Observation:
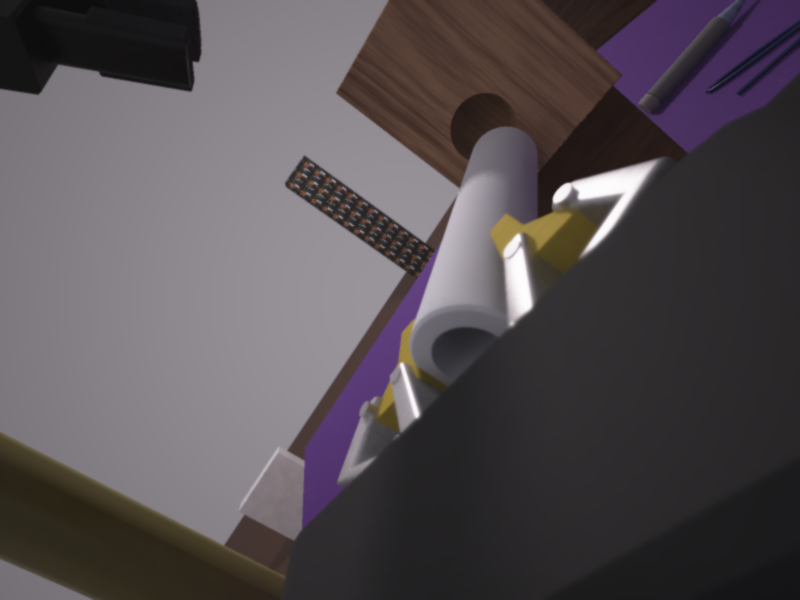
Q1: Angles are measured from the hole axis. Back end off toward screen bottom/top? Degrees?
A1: Toward screen bottom, 11°

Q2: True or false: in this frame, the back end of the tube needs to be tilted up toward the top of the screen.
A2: True

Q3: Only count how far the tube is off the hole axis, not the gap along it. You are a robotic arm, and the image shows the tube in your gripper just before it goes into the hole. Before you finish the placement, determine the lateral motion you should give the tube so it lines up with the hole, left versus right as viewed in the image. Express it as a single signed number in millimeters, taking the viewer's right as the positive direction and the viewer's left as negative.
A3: -10.6 mm

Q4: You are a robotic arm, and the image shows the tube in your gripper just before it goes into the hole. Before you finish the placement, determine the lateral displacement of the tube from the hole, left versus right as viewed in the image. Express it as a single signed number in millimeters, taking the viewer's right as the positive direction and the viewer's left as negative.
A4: +10.6 mm

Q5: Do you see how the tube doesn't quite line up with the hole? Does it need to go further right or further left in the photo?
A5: It needs to go further left.

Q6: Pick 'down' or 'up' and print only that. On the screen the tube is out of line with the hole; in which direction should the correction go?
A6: up

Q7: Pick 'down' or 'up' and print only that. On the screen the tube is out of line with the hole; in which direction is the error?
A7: down

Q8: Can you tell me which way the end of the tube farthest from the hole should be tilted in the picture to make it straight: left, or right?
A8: Right

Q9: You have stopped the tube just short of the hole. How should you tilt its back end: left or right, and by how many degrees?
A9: Right, 8°
